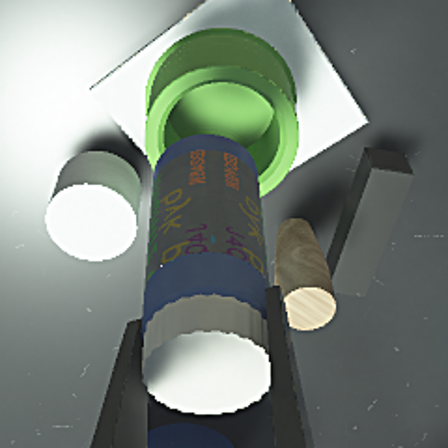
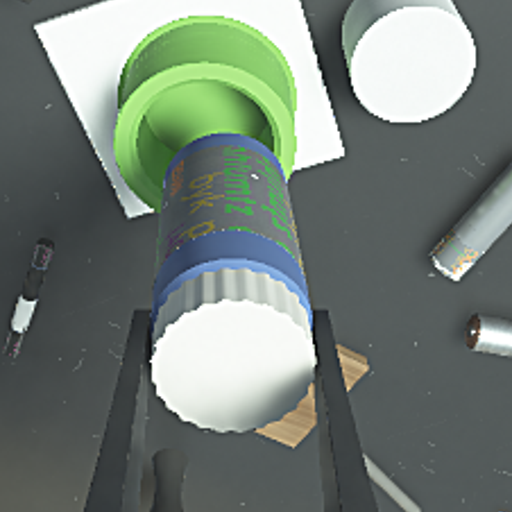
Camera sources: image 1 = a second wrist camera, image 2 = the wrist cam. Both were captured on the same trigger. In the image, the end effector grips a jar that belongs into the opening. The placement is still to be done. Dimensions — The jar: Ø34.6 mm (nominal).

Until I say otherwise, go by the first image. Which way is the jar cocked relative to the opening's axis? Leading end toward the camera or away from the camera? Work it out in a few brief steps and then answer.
Leading end at (205, 175)
50 mm back along its center line: (206, 280)
If it were straight, that would be at (205, 264)
The difference has a component of 15.8 px away from the camera
At about 2.86 px/mm, that's 15.8 / 2.86 = 5.5 mm
Its rear end leans asin(5.5 / 50) = 6° that way, so its leading end points toward the camera
=> Toward
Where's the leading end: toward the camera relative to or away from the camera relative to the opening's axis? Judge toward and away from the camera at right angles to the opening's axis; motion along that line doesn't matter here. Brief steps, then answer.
The first image: leading end at (205, 175), opening at (221, 141)
The second image: leading end at (224, 187), opening at (205, 149)
Let g be the gap along the axis, d the offset away from the first image's camera, and s the offset to the right in the first image
s ≈ -5.8 mm
In the first image it looks 11.0 mm out along the axis: 0.45 g + 0.89 d + 0.02 s = 11.0
In the second image it looks 10.3 mm out along the axis: 0.48 g - 0.85 d - 0.19 s = 10.3
Solving: g = 21.8 mm, d = 1.5 mm
=> Away
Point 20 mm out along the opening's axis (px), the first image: (223, 168)
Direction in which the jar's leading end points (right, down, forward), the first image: [-0.01, -0.69, 0.72]
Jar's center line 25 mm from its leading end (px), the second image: (226, 229)
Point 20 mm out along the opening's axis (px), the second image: (203, 184)
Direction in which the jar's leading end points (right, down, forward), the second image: [-0.03, -0.52, 0.85]
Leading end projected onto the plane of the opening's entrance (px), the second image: (225, 149)
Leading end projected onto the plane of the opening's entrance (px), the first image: (205, 145)
